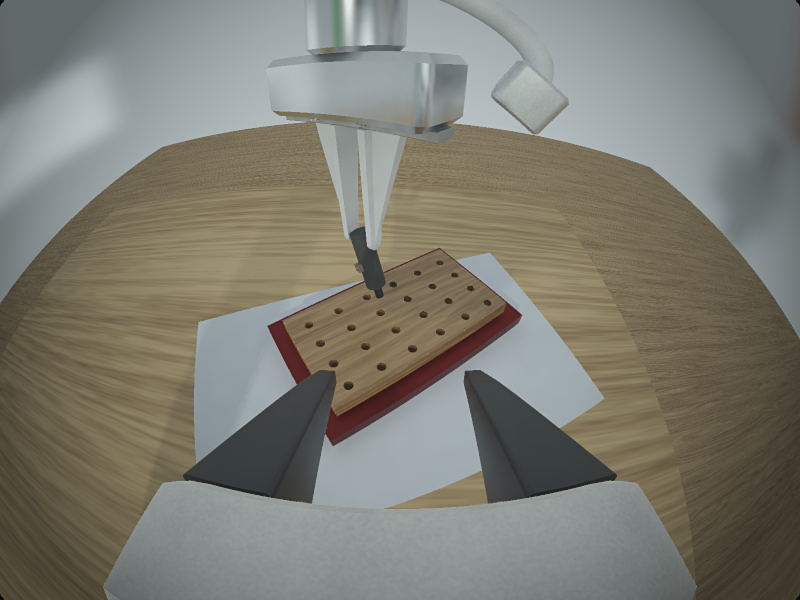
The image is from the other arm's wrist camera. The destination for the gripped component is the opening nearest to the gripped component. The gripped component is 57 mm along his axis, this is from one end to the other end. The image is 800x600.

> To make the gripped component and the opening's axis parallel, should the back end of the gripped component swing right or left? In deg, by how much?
13.3° right
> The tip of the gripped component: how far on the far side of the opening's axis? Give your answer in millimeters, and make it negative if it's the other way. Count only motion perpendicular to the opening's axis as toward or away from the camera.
1.4
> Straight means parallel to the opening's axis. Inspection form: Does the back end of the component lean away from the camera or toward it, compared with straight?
The back end leans 11.1° away from the camera.
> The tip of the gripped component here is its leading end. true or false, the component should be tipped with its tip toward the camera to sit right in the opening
false
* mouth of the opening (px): [380, 312]
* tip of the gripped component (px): [379, 296]
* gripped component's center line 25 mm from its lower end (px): [371, 269]
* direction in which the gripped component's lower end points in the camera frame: [0.21, 0.79, 0.58]
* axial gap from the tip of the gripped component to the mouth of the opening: 18.3 mm
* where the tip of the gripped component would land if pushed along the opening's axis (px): [380, 311]
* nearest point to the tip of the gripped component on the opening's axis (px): [380, 297]
